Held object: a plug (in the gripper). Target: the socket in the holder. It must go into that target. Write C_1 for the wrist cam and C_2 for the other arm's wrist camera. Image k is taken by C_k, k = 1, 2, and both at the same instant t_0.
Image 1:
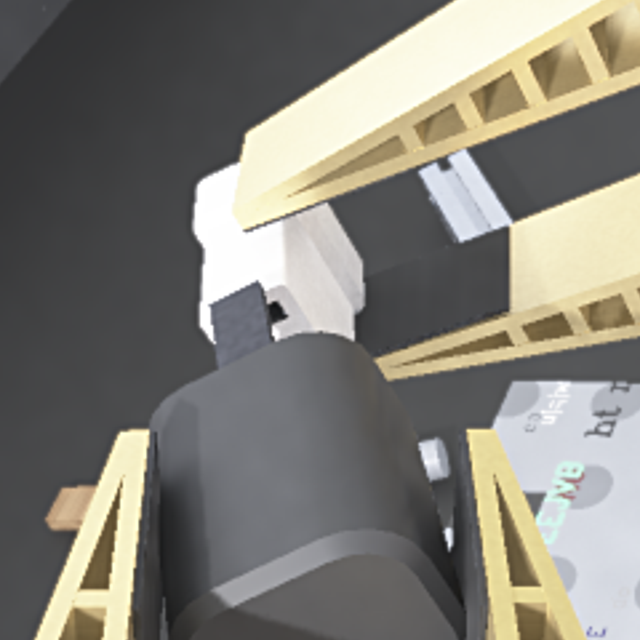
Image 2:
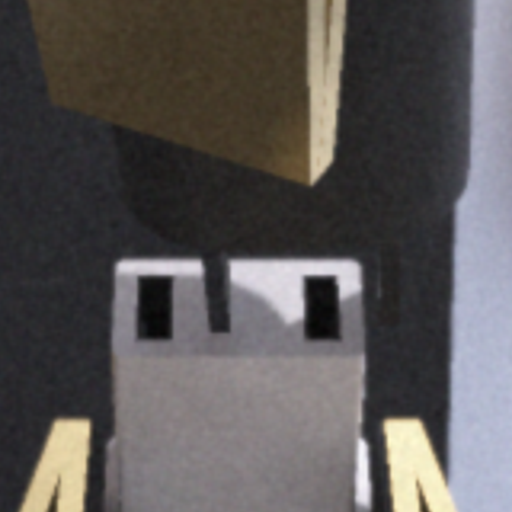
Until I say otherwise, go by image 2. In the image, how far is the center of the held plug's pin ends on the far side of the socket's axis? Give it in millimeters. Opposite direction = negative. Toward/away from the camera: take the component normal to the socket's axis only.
-0.2

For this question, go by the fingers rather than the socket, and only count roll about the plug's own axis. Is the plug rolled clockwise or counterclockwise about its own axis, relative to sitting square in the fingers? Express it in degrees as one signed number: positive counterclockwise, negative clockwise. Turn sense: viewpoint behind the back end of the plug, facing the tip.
26.9

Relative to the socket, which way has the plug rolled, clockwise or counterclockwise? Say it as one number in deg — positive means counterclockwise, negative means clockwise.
-0.6

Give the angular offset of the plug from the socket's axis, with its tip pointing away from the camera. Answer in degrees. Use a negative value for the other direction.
6.2

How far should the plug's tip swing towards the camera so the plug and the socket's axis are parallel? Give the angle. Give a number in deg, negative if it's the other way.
6.2

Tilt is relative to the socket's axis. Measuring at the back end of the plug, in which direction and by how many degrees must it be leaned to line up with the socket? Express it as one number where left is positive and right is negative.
-3.8°

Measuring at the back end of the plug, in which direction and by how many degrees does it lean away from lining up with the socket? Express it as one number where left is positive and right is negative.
+3.8°
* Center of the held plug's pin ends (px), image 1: (262, 333)
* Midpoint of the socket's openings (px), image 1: (280, 361)
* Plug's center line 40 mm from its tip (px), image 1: (310, 579)
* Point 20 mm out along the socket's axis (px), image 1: (279, 473)
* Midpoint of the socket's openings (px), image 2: (238, 307)
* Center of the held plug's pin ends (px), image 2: (304, 301)
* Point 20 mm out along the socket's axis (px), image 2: (239, 91)
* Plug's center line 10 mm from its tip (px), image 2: (298, 207)
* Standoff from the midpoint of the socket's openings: 0.9 mm
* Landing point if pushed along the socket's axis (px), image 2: (303, 310)
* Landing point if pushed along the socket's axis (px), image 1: (262, 328)
